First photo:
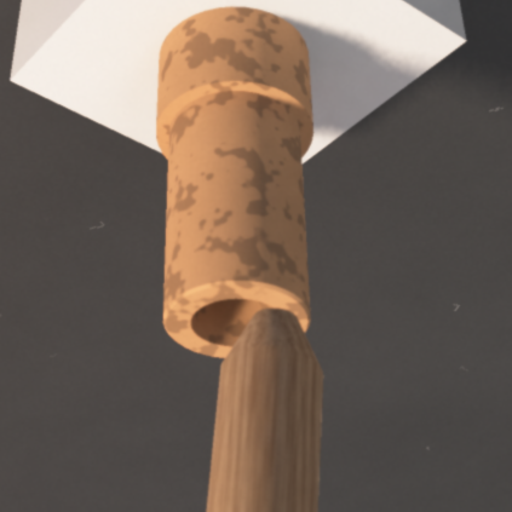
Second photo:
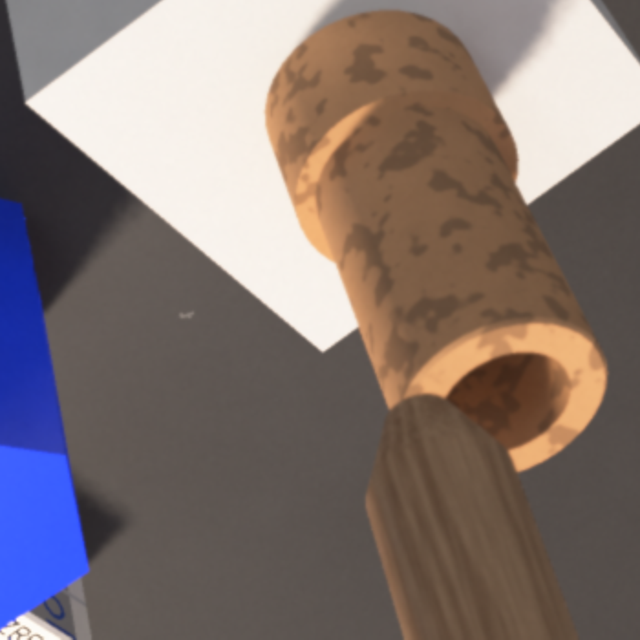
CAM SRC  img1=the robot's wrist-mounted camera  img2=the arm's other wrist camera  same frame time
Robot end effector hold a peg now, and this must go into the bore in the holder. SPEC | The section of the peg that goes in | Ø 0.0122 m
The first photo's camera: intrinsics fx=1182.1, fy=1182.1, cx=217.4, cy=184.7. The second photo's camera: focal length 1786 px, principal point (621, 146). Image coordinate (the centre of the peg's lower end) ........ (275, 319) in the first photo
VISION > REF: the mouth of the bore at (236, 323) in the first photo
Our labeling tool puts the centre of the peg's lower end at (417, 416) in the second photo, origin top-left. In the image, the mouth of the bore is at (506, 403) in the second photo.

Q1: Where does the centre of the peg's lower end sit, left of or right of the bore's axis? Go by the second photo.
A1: Left
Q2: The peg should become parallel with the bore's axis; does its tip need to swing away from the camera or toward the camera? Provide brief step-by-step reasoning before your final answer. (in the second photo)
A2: Tip at (417, 416)
10 mm back along its center line: (449, 511)
If it were straight, that would be at (451, 504)
The difference has a component of 6.6 px away from the camera
At about 8.15 px/mm, that's 6.6 / 8.15 = 0.8 mm
Its tail end leans asin(0.8 / 10) = 5° that way, so its tip points toward the camera
Answer: Away
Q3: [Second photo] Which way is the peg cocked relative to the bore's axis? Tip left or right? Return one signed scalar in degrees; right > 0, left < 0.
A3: 2
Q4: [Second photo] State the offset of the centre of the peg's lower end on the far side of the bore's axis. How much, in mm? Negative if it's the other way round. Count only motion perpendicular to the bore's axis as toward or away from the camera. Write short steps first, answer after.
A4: The second photo: tip at (417, 416), bore at (506, 403)
The first photo: tip at (275, 319), bore at (236, 323)
Let g be the gap along the axis, d the offset away from the second photo's camera, and s the offset to the right in the second photo
s ≈ -7.4 mm
In the second photo it looks -2.1 mm out along the axis: 0.75 g + 0.66 d + 0.02 s = -2.1
In the first photo it looks 4.7 mm across the axis (right is positive): -0.84 d + 0.55 s = 4.7
Solving: g = 6.6 mm, d = -10.4 mm
Answer: -10.4
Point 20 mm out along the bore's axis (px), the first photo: (238, 463)
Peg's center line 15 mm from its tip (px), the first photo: (267, 433)
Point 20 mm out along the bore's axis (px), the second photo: (580, 572)
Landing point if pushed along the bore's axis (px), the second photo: (396, 361)
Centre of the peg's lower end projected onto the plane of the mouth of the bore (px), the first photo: (274, 273)
